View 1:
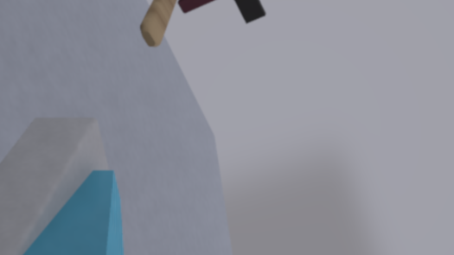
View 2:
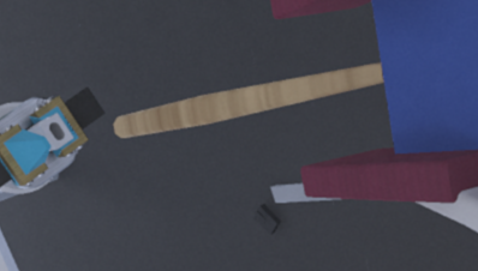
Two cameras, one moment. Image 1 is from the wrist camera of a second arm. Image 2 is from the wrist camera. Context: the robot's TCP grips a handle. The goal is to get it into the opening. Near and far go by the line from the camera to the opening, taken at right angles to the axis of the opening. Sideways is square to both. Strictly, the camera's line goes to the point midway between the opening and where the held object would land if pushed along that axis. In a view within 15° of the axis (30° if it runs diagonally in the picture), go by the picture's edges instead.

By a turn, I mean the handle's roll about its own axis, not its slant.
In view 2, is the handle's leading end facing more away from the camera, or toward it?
Away
